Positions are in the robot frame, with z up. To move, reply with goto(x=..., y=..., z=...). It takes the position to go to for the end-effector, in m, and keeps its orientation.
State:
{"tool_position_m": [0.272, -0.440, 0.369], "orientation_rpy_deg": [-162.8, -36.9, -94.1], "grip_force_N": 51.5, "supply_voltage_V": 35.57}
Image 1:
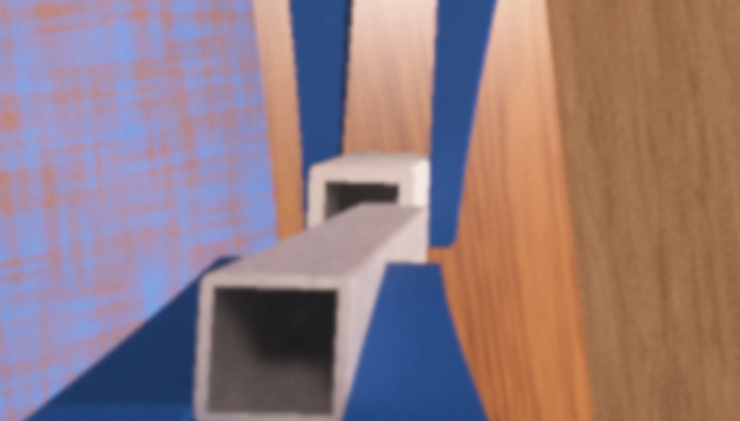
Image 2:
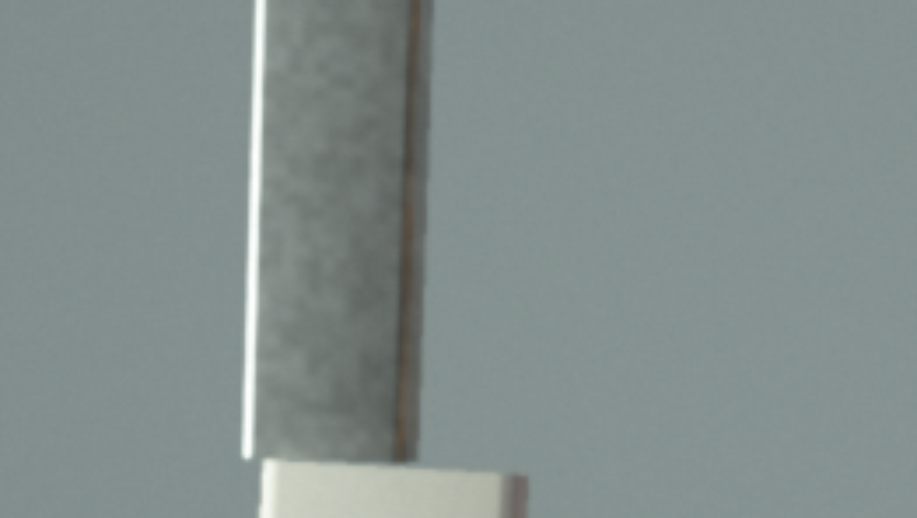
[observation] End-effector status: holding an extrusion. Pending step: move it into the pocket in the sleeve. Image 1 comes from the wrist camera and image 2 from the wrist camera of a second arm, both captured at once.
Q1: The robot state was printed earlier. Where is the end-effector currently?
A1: [0.272, -0.440, 0.369]

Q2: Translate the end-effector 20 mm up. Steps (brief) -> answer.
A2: Now at [0.272, -0.440, 0.369]
Move by [0.000, 0.000, 0.020]
x: 0.272 + 0.000 = 0.272
y: -0.440 + 0.000 = -0.440
z: 0.369 + 0.020 = 0.389
Answer: goto(x=0.272, y=-0.440, z=0.389)
